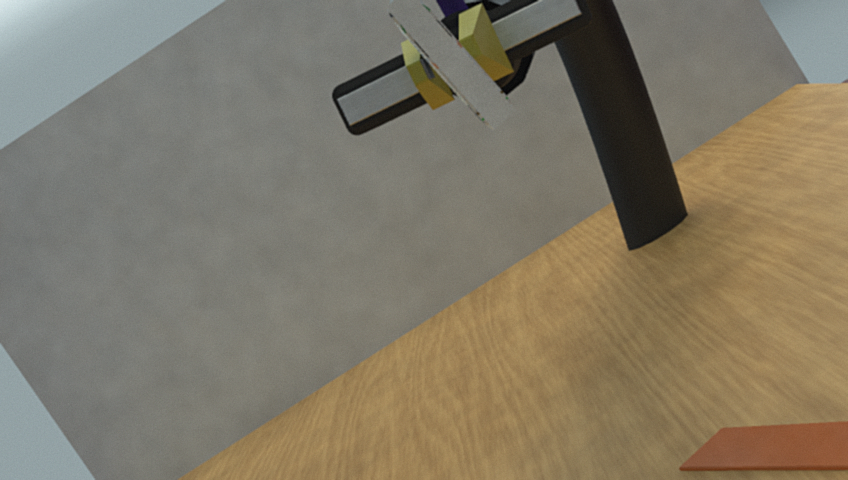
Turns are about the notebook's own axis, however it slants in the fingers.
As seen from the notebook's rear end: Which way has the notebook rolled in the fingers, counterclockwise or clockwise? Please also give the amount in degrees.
Clockwise, 16.4 degrees
